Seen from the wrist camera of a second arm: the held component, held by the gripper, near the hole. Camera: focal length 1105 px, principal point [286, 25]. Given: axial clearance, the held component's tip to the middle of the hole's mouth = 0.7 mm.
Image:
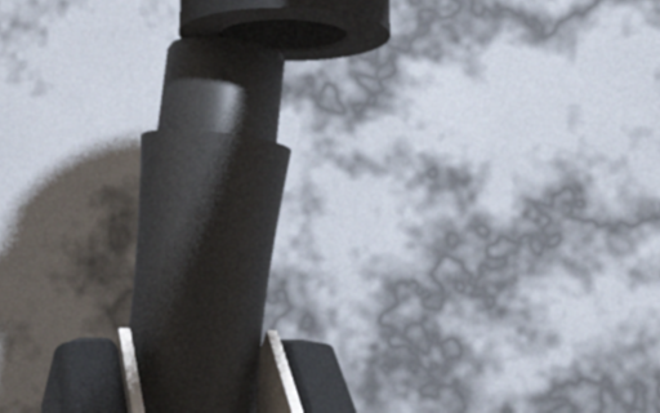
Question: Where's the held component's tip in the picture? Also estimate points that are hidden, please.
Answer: [226, 51]

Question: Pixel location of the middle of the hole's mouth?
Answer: [284, 36]

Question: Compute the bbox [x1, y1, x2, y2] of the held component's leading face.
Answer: [170, 36, 281, 64]

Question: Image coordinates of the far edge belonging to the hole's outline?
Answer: [282, 51]

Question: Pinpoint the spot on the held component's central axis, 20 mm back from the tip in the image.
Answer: [206, 232]

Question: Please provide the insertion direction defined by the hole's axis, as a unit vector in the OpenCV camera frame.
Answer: [0.01, -0.96, 0.26]

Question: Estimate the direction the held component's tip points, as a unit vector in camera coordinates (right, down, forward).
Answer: [0.09, -0.96, 0.25]

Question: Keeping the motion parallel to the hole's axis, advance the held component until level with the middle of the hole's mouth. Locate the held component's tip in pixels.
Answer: [226, 45]

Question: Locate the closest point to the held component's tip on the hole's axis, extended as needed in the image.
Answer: [284, 42]

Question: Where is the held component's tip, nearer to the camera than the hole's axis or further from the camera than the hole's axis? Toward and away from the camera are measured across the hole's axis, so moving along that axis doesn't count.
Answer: further

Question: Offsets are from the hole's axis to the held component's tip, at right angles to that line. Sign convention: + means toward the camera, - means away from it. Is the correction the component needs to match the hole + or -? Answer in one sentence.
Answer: The correction is +.
